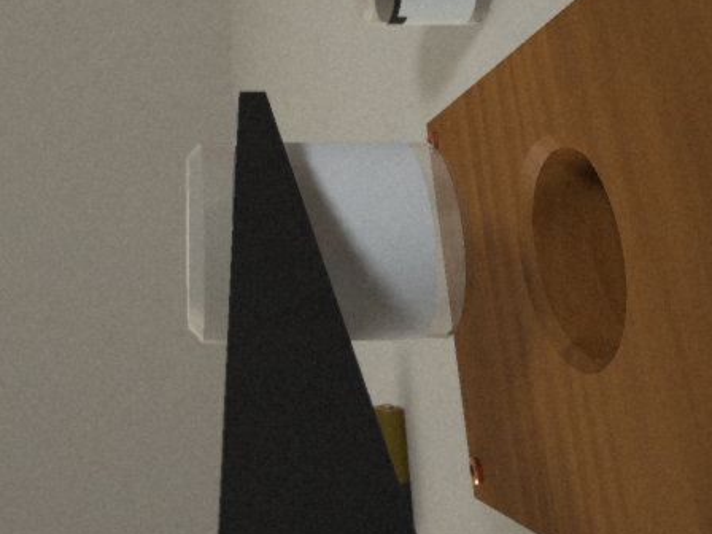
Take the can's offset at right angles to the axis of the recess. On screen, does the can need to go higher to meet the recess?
No
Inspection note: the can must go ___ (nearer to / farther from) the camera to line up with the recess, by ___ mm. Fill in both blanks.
Farther from, 2.7 mm
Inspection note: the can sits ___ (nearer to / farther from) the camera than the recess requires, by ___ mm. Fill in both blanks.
Nearer to, 2.7 mm
